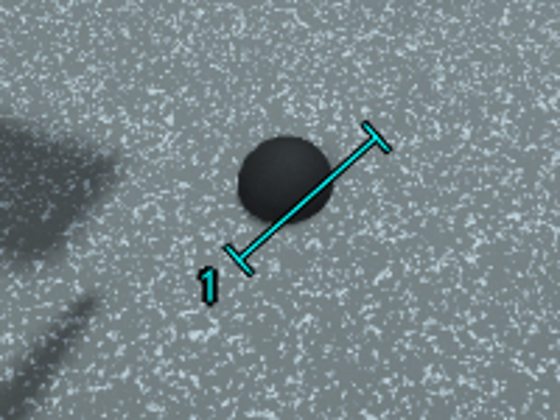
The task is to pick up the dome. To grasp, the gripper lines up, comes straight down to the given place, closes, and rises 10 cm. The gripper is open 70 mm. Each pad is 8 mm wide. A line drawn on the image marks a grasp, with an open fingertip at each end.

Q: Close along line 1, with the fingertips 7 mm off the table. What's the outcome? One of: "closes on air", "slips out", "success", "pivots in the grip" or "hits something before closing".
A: slips out
